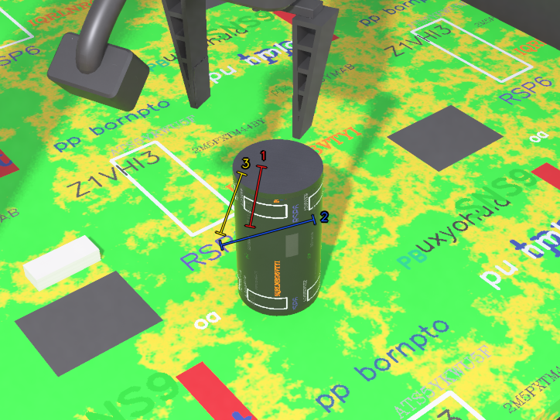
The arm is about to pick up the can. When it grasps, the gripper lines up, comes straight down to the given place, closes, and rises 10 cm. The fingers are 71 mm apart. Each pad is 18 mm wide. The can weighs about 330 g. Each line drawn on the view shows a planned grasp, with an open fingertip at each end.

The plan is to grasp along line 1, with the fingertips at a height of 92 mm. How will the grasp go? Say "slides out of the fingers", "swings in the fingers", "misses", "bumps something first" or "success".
success
